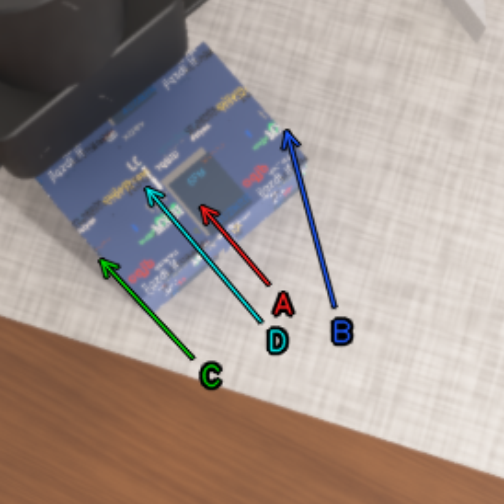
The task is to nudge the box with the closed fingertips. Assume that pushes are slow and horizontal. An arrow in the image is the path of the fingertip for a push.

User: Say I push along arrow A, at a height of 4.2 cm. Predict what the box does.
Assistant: It slides along with almost no turn.
